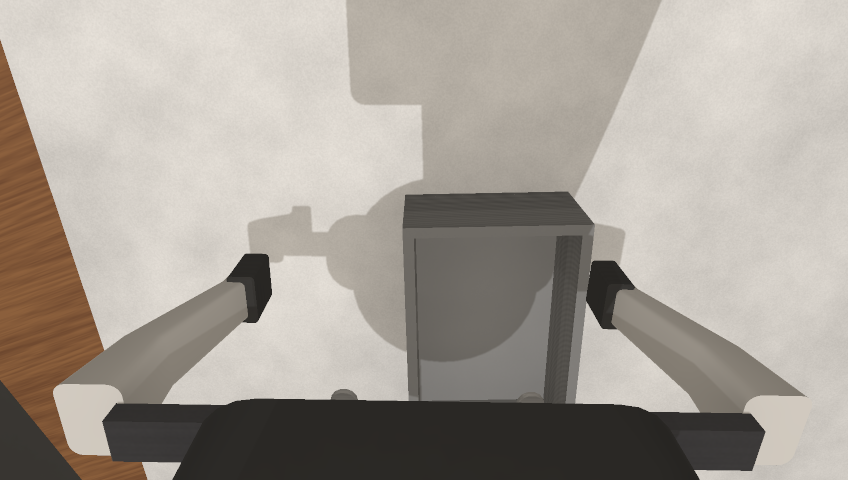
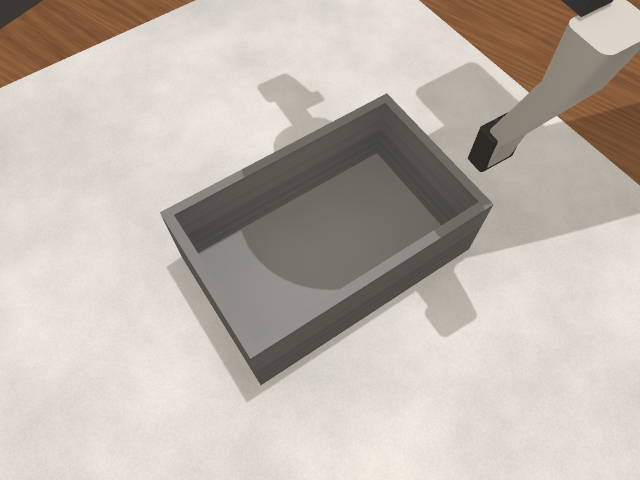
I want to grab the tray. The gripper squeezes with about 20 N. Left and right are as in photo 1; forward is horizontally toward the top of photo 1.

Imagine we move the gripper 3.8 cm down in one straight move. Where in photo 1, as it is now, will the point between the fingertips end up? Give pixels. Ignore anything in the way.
[428, 231]

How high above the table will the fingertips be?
2.9 cm

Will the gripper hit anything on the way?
Yes

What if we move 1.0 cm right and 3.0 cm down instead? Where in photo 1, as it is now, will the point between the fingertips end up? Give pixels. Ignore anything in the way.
[456, 240]

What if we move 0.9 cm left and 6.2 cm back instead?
[403, 435]
